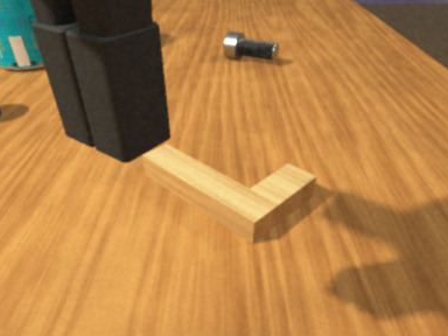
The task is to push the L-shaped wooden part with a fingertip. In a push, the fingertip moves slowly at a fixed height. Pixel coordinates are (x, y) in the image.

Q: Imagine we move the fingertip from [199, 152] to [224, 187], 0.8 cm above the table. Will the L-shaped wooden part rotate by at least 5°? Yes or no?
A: Yes
